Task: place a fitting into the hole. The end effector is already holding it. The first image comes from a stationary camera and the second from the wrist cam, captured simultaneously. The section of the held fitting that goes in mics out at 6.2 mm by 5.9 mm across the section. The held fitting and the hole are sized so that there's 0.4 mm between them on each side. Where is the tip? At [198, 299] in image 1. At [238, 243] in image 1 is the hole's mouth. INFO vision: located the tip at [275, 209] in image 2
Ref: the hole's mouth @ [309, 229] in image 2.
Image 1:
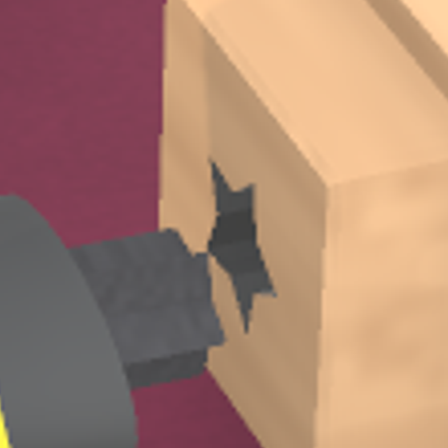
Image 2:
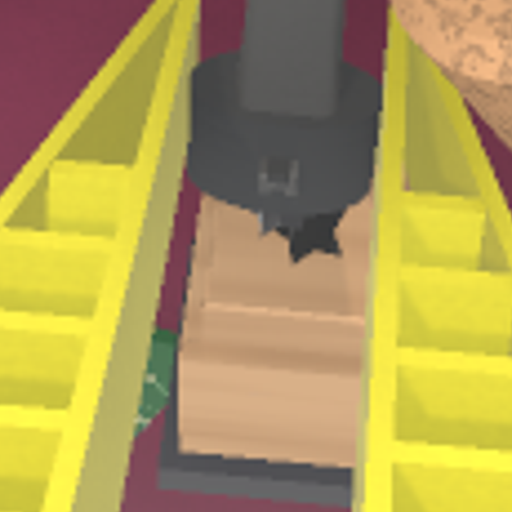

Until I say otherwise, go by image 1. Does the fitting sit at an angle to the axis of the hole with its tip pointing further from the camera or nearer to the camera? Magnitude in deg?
Nearer, 1.0 degrees
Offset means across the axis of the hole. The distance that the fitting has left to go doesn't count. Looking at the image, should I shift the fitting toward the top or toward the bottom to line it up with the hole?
Shift it toward the top of the image.
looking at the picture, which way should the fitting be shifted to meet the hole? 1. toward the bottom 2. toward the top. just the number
2
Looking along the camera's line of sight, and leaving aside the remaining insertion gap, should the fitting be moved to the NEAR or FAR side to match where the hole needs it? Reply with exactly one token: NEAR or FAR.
FAR
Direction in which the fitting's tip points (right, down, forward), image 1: [0.94, -0.17, 0.28]
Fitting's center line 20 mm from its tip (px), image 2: [287, 89]
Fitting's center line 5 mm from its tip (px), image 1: [84, 322]
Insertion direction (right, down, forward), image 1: [0.94, -0.18, 0.30]
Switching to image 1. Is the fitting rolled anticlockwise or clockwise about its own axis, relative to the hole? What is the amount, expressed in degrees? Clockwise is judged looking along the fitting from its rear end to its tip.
Anticlockwise, 0.1 degrees
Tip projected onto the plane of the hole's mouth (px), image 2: [274, 226]
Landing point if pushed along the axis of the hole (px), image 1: [269, 284]
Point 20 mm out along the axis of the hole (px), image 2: [319, 112]
